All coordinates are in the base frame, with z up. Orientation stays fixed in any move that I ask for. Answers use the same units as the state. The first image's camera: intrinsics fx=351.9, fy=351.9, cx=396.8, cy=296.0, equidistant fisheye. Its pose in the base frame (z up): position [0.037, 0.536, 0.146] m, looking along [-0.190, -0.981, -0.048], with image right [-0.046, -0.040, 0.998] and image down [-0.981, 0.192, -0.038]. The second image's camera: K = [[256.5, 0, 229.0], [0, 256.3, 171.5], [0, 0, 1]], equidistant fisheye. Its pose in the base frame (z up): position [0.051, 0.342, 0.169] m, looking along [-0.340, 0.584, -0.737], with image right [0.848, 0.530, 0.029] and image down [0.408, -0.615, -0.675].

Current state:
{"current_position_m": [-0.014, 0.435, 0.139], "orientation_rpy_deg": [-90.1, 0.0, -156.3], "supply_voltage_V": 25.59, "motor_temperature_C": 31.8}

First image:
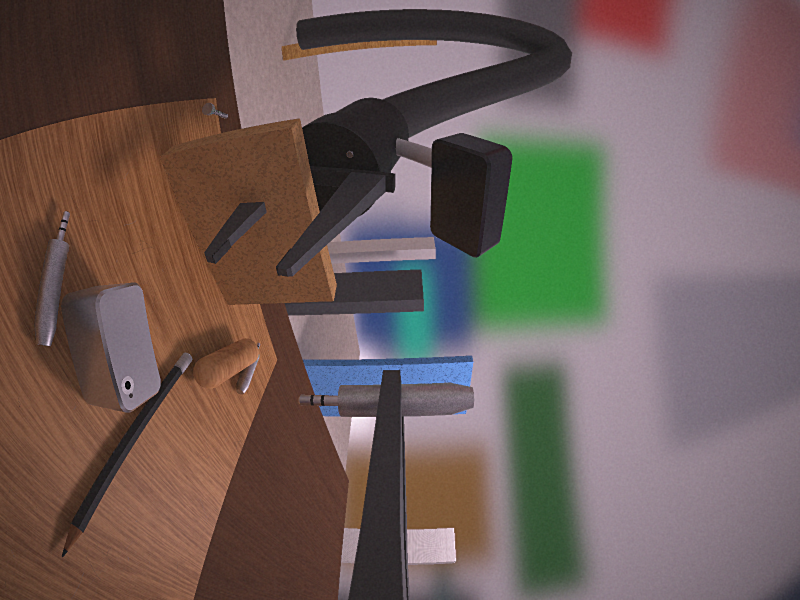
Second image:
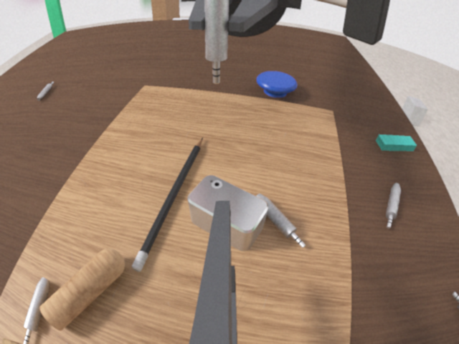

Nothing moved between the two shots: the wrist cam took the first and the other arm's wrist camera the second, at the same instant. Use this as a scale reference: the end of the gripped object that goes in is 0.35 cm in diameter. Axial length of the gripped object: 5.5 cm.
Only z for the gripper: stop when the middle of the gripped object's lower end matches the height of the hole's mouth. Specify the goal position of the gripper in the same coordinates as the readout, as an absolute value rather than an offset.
[-0.014, 0.435, 0.060]

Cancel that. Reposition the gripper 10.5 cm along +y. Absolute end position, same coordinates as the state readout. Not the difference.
[-0.014, 0.540, 0.139]
